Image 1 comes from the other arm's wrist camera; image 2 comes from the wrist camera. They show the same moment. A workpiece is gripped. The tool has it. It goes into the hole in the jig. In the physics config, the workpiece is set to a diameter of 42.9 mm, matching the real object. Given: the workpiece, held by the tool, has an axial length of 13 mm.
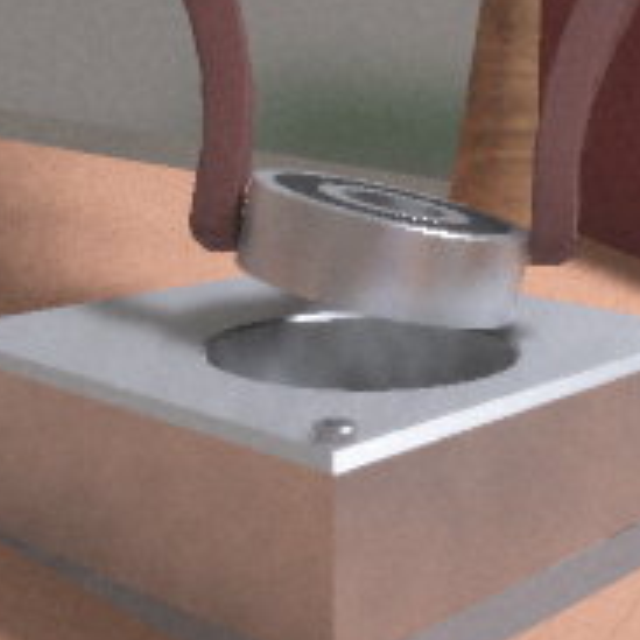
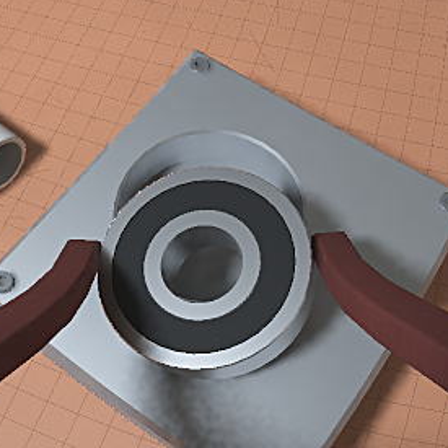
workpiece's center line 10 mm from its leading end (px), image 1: [389, 223]
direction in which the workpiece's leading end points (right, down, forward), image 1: [-0.23, 0.95, 0.20]
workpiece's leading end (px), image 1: [375, 287]
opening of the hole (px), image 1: [362, 347]
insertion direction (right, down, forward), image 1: [-0.03, 0.97, 0.24]
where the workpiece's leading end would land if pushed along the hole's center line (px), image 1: [375, 318]
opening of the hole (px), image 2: [210, 211]
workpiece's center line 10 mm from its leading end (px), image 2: [204, 268]
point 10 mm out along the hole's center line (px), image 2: [210, 193]
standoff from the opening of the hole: 4.9 mm
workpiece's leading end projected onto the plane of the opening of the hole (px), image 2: [213, 288]
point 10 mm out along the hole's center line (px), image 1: [363, 277]
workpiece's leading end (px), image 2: [213, 281]

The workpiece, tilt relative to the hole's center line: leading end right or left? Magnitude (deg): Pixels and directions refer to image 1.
left, 11°

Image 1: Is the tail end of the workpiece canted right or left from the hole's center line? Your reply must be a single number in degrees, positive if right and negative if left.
11

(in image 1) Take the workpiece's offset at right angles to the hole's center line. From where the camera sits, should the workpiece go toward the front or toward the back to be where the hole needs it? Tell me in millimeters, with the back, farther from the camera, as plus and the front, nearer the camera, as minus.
-18.5 mm

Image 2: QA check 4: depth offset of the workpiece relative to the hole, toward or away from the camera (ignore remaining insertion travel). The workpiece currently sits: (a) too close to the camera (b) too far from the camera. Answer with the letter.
a

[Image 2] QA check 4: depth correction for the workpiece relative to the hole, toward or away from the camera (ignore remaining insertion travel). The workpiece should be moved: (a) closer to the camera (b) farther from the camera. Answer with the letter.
b
